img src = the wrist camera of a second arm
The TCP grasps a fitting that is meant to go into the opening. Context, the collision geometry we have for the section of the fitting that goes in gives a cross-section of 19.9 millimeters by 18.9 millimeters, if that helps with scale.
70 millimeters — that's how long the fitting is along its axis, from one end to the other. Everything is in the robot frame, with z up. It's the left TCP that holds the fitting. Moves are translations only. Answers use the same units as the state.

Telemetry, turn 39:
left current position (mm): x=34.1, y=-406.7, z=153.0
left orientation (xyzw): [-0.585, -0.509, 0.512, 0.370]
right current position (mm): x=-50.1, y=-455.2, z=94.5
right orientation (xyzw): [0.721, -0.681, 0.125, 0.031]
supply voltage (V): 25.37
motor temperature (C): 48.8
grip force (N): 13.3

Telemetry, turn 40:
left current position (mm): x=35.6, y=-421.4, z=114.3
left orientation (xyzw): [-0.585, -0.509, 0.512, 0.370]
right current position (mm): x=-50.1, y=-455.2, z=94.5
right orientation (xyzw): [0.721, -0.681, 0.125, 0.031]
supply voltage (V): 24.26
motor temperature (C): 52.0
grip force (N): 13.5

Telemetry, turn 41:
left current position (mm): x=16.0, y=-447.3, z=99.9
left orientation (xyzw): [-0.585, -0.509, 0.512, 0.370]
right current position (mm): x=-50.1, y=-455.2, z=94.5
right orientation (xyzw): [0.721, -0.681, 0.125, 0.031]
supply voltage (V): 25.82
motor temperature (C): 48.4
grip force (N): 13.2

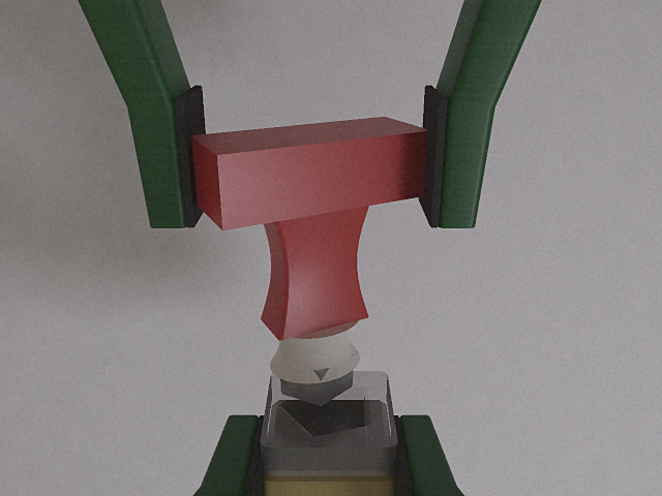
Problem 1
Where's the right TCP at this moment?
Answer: x=-50.1, y=-455.2, z=94.5
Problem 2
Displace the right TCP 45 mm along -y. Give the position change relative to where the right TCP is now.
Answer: x=0.0, y=-45.0, z=0.0
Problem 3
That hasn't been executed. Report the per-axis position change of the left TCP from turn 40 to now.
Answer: x=-19.6, y=-25.9, z=-14.4
